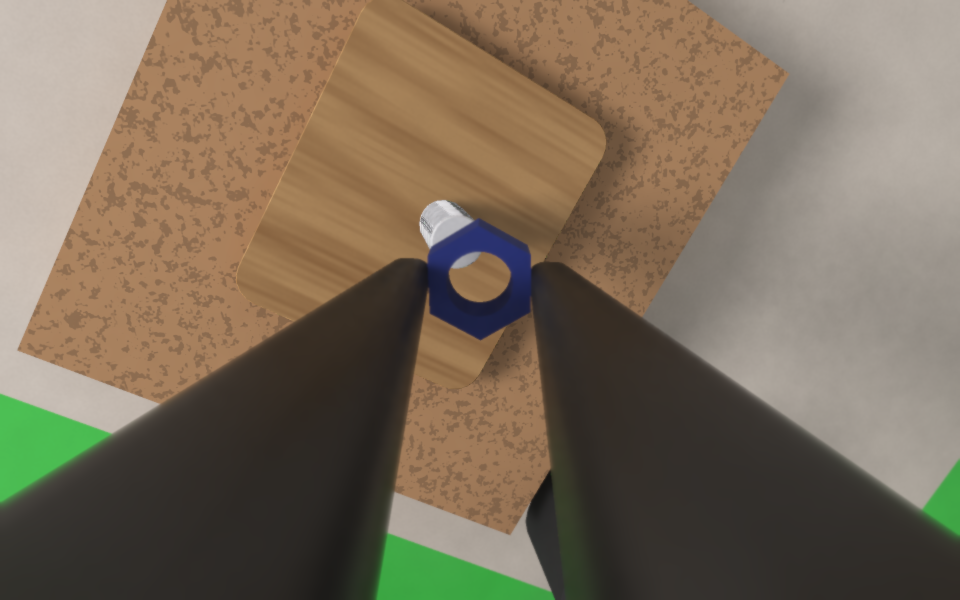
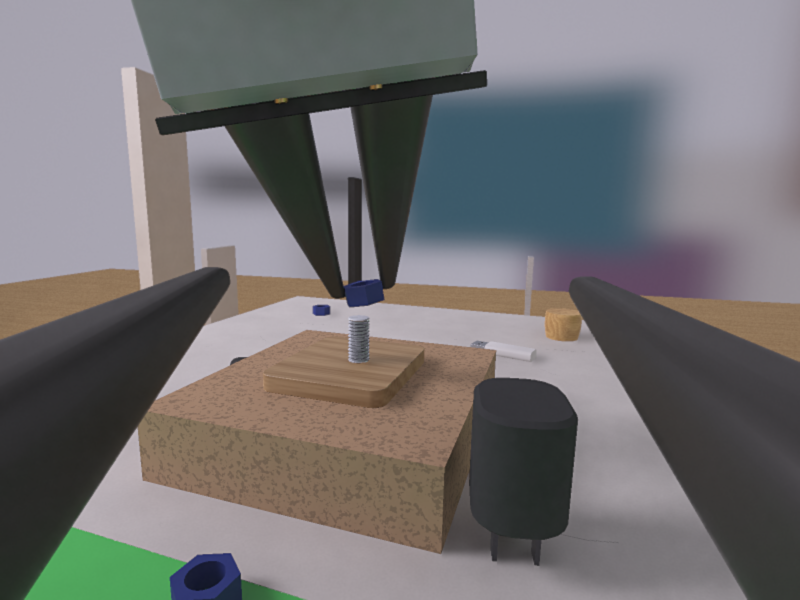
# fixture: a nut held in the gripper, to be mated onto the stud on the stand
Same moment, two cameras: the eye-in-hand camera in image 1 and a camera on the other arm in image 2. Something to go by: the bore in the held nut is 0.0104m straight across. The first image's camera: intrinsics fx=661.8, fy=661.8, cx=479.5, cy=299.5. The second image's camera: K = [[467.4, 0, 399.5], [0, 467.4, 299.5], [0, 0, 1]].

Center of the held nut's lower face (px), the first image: (479, 272)
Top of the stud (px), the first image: (457, 242)
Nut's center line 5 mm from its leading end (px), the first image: (479, 279)
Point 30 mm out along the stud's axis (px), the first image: (491, 287)
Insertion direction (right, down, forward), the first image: [-0.18, -0.28, 0.94]
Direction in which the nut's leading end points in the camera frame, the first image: [0.01, -0.27, 0.96]
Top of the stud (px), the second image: (358, 317)
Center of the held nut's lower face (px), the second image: (365, 302)
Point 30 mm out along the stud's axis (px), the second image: (359, 251)
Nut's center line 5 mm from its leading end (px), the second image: (363, 291)
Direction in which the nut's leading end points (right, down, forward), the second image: [0.17, 0.96, 0.20]
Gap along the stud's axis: 0.008 m
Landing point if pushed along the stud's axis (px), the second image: (365, 319)
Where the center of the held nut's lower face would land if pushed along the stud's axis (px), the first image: (472, 261)
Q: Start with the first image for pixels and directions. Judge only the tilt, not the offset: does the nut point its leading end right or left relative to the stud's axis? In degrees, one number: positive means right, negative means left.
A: 11
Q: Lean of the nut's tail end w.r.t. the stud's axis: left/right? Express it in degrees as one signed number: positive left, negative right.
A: 11
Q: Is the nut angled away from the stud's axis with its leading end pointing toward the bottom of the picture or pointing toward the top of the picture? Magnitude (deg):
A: Down, 1 degree
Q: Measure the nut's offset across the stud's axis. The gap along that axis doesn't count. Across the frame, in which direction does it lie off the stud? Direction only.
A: right
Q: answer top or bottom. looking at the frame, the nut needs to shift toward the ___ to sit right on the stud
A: top
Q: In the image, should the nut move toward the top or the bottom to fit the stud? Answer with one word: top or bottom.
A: top
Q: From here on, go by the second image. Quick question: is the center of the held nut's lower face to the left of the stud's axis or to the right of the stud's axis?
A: Right
